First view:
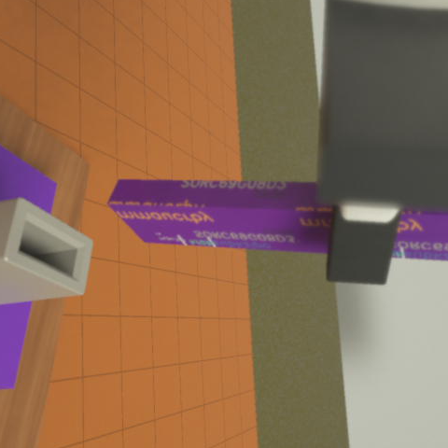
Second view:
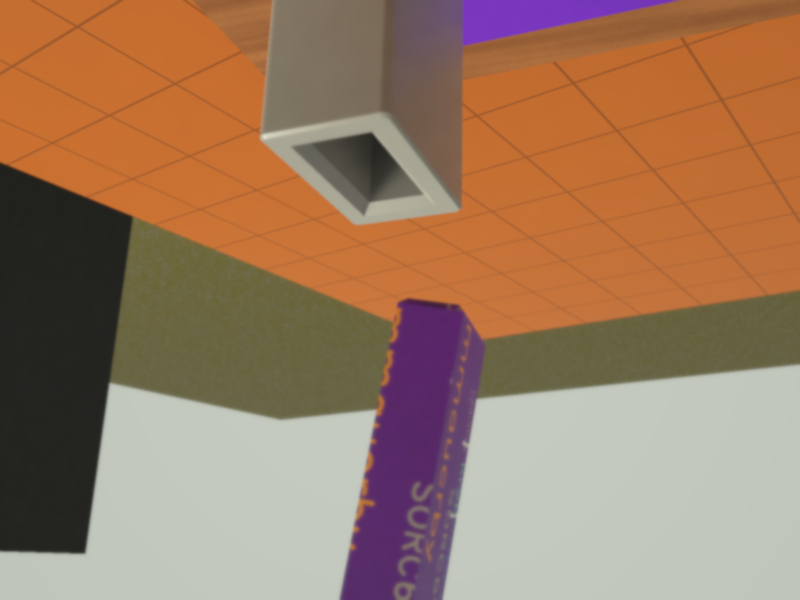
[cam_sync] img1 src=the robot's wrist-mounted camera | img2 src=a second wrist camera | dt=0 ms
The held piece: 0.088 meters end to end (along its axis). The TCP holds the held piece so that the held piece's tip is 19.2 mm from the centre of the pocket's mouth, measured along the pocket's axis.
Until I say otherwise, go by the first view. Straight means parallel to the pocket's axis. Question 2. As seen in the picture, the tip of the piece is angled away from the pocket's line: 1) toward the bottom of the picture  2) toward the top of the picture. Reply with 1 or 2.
2
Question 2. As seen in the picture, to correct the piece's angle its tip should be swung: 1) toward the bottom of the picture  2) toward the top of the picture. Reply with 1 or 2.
1
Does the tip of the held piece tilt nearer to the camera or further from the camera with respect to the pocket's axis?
further
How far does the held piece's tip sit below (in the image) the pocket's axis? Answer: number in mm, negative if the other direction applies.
-7
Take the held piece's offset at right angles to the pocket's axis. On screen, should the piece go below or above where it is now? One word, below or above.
below
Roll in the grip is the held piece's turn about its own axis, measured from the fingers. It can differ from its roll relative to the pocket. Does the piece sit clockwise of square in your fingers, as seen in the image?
No
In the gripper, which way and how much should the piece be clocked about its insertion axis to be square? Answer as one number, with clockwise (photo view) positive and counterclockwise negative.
16°
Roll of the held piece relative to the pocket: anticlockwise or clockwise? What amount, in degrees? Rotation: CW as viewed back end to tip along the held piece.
9° clockwise
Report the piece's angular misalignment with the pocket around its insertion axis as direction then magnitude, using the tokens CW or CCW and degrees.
CW 9
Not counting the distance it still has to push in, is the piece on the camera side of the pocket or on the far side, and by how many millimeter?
On the far side, 8 mm.
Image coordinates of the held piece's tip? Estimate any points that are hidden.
(129, 212)
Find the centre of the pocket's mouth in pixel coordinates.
(54, 248)
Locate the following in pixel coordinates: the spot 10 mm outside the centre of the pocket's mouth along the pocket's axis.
(85, 244)
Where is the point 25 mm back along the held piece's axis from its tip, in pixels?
(210, 215)
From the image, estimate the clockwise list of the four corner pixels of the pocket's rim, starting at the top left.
(30, 219), (81, 248), (76, 275), (23, 249)
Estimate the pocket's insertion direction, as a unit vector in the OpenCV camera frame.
[-0.95, 0.12, 0.27]
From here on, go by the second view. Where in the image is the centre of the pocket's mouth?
(369, 178)
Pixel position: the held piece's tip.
(446, 318)
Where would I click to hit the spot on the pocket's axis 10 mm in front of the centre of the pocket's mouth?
(365, 248)
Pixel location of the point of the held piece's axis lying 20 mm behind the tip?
(417, 479)
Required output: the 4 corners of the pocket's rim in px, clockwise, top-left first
(306, 149), (368, 138), (424, 203), (369, 211)
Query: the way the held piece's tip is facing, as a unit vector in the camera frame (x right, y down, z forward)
[0.19, -0.96, 0.22]
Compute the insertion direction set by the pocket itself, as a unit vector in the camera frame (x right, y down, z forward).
[0.03, -0.95, 0.31]
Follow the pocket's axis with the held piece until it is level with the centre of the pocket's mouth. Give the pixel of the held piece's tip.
(447, 179)
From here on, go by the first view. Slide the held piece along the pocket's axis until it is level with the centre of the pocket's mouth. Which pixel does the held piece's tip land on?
(70, 221)
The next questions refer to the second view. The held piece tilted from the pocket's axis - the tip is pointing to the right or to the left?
right
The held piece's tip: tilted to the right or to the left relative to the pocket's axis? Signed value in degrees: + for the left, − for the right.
-9
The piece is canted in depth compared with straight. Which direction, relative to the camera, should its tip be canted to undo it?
Away from the camera
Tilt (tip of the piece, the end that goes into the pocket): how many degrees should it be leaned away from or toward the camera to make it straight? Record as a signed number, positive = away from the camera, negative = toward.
5°
